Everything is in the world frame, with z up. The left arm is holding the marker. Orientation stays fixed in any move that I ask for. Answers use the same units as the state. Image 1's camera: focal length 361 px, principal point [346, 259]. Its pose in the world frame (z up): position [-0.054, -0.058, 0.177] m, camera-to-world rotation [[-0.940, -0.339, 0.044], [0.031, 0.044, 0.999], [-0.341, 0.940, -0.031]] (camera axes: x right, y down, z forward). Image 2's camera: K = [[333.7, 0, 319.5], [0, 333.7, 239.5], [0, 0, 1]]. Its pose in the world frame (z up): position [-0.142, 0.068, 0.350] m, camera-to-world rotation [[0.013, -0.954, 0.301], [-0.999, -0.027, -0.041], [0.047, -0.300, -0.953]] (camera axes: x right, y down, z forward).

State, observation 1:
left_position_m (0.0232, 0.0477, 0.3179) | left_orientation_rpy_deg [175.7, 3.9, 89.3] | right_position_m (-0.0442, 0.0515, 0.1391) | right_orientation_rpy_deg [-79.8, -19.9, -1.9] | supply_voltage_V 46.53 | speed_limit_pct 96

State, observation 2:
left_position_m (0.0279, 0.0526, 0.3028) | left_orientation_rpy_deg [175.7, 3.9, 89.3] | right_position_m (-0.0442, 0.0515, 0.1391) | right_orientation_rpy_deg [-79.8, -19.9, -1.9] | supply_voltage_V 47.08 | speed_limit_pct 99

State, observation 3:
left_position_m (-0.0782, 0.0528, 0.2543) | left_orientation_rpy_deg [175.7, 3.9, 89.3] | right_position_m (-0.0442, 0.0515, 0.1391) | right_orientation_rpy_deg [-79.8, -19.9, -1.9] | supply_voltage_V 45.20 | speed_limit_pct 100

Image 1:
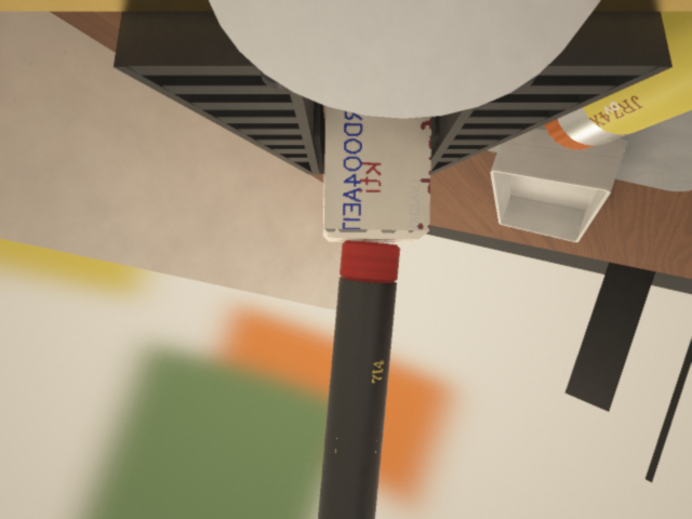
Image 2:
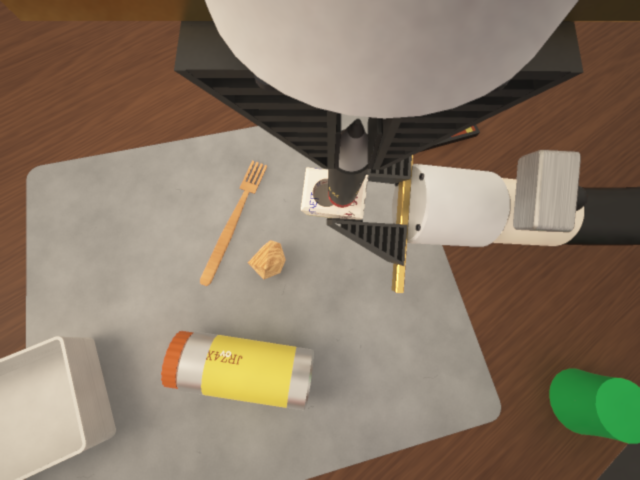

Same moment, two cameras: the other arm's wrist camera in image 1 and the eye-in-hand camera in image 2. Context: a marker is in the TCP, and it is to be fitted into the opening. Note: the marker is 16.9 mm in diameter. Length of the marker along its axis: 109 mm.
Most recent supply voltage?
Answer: 45.20 V
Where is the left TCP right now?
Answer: (-0.0782, 0.0528, 0.2543)
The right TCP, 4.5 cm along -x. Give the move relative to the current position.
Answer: (-0.0450, 0.0000, 0.0000)
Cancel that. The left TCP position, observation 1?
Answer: (0.0232, 0.0477, 0.3179)
